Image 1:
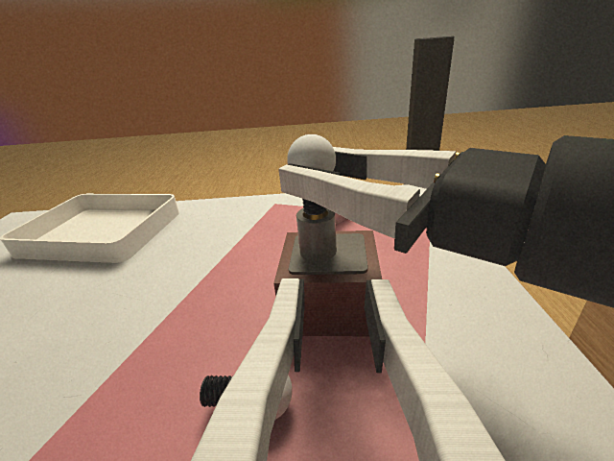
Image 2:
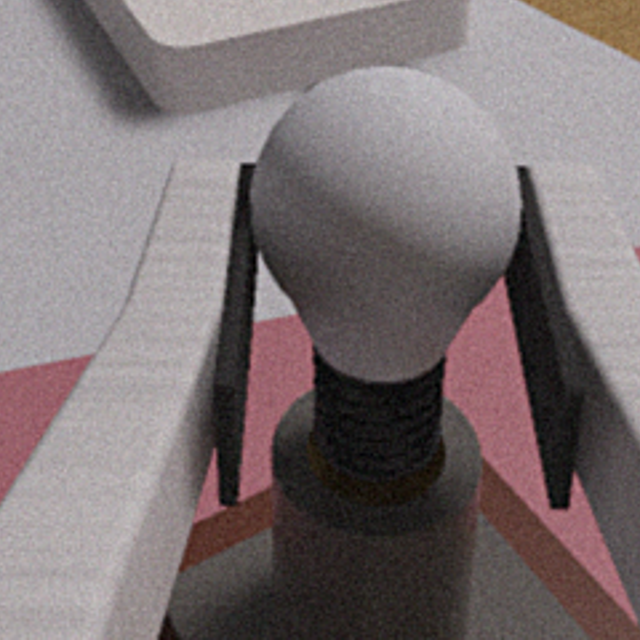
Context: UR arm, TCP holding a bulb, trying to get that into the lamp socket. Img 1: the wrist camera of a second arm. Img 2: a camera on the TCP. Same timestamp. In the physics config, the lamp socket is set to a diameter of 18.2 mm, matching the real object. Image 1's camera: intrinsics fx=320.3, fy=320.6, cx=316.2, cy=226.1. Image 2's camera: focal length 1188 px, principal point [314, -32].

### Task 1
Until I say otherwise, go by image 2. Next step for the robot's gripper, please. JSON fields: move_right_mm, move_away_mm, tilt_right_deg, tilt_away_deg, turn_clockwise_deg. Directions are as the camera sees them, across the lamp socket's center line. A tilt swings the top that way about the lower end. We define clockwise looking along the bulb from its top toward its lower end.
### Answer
{"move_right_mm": 0.0, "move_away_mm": 0.0, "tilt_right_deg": 0, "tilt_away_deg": 0, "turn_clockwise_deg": 0}
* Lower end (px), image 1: [315, 210]
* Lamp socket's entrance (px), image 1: [315, 213]
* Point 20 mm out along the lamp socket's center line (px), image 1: [313, 187]
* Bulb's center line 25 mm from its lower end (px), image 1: [312, 176]
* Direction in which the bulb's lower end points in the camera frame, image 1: [0.06, 0.86, 0.50]
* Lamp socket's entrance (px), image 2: [376, 448]
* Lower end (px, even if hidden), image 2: [376, 432]
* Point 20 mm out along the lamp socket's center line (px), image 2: [380, 329]
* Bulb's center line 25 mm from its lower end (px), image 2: [382, 278]
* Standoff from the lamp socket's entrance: 2.8 mm
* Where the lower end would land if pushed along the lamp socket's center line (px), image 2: [376, 448]
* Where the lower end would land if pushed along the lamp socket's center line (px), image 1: [315, 213]
